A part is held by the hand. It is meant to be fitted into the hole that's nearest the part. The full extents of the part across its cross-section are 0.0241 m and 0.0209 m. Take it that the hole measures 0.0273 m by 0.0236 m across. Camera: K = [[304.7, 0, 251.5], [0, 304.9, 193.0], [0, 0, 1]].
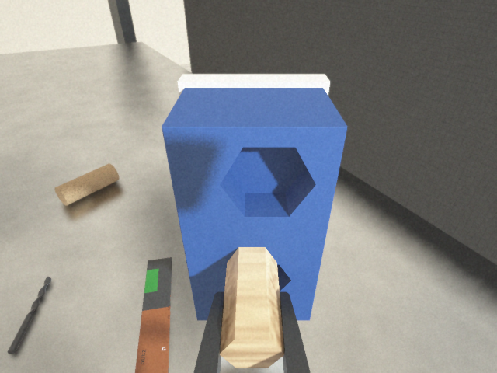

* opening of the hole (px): [264, 280]
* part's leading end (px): [252, 262]
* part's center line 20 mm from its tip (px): [252, 298]
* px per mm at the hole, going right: 2.0
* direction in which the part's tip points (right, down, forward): [0.00, -0.58, 0.81]
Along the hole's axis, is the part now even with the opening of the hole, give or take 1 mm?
yes
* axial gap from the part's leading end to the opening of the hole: 0.2 mm
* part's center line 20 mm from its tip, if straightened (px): [252, 298]
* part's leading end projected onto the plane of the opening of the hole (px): [252, 262]
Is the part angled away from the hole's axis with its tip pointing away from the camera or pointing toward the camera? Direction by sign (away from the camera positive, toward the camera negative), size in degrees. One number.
0
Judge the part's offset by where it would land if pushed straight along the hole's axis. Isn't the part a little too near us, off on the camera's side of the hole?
Yes
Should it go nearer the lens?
No
